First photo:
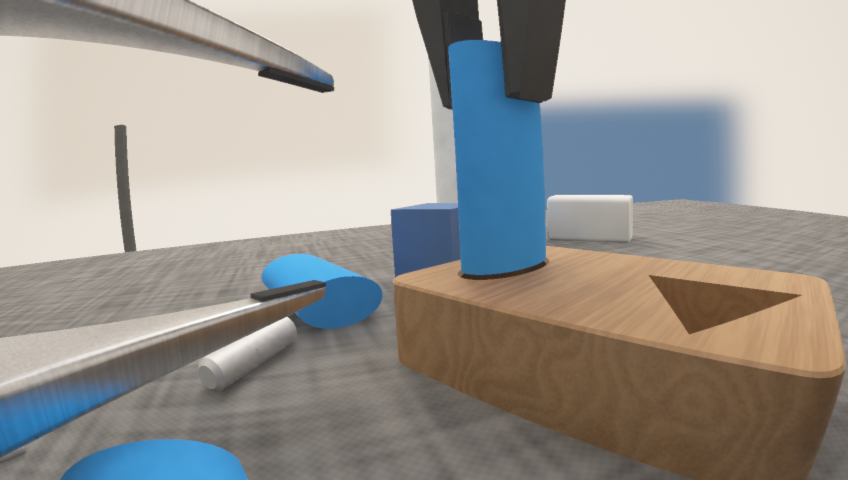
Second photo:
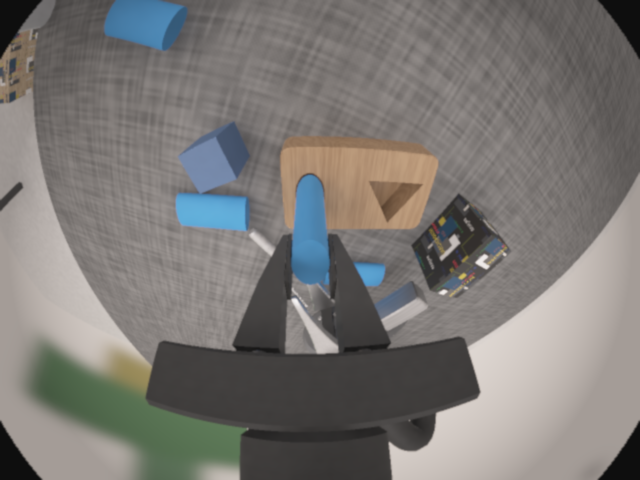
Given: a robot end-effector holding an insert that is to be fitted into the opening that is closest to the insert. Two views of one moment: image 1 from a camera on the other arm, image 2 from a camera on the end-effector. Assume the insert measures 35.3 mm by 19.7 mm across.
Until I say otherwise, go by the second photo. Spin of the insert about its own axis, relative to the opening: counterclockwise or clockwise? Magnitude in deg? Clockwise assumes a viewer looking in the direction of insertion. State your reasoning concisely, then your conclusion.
Across its leading end, its midline runs from (296, 196) to (323, 196)
Matched to the opening, that would run from (296, 196) to (323, 196)
So it's rolled about 0°
Answer: 0°
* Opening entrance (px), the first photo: (505, 266)
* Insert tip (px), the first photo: (506, 262)
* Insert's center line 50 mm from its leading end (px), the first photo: (498, 101)
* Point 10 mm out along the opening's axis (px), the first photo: (505, 234)
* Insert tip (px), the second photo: (310, 196)
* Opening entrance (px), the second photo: (309, 195)
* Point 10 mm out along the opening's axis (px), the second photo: (309, 202)
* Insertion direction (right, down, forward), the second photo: [-0.04, -0.68, 0.73]
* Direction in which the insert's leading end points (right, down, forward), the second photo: [-0.04, -0.68, 0.73]
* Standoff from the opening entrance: 1.2 mm
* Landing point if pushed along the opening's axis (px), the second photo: (309, 195)
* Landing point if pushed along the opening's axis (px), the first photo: (506, 266)
